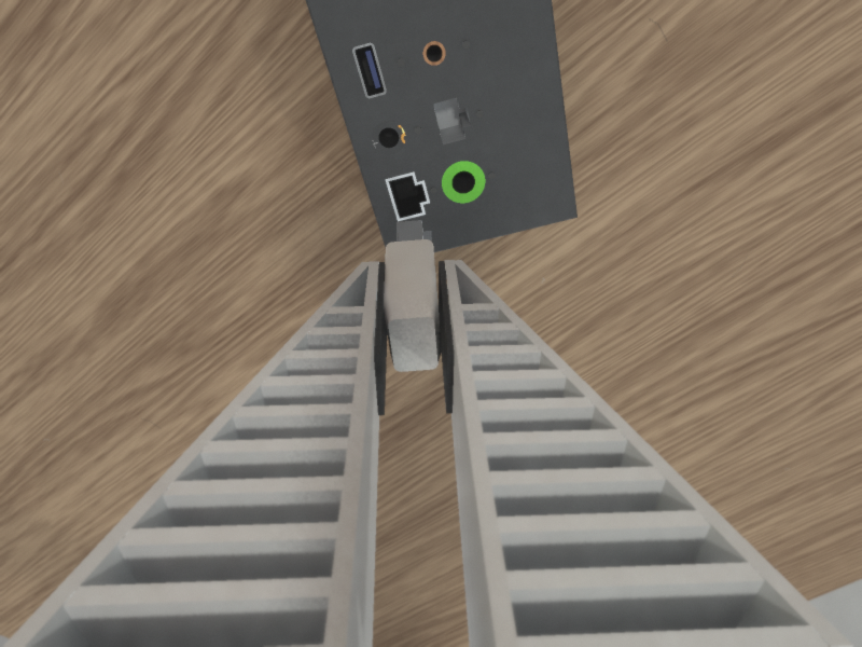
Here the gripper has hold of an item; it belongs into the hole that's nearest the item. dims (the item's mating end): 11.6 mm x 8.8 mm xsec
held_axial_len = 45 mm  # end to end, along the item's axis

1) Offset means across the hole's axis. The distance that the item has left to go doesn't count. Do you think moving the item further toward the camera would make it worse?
No

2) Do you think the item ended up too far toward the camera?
No

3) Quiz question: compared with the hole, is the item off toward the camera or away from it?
Away from it

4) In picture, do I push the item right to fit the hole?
No

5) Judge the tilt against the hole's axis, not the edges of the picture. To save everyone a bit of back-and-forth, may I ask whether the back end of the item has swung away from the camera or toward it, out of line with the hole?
Away

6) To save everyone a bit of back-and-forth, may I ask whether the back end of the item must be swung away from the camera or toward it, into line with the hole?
Toward

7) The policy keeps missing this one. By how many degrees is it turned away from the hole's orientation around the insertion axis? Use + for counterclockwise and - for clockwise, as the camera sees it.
-9.7°
